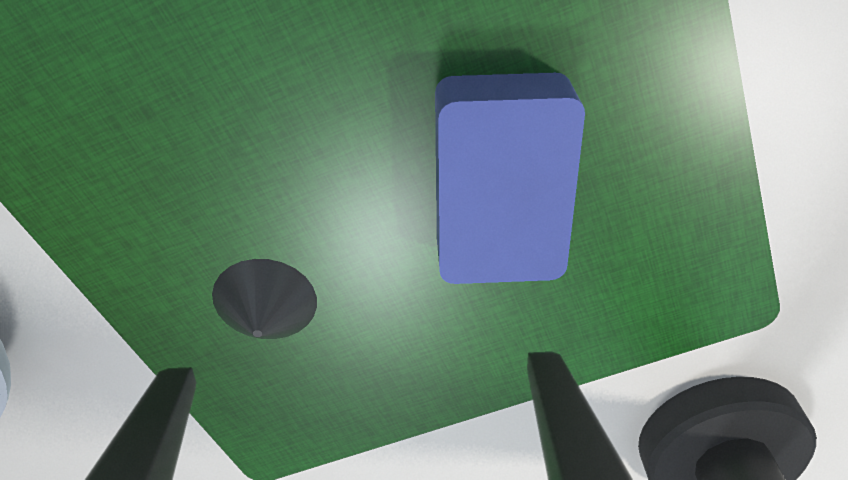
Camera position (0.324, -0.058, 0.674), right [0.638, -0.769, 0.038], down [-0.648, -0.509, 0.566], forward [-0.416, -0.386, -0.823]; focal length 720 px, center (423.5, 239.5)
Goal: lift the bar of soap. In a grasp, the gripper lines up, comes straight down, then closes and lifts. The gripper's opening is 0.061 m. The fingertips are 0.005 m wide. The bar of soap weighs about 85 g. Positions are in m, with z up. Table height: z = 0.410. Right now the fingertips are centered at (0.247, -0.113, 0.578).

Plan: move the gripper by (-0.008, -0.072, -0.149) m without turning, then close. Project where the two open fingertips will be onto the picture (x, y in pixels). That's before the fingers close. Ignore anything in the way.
(431, 194) and (584, 188)

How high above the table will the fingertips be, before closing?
0.019 m

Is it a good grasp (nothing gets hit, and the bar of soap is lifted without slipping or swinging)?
Yes.
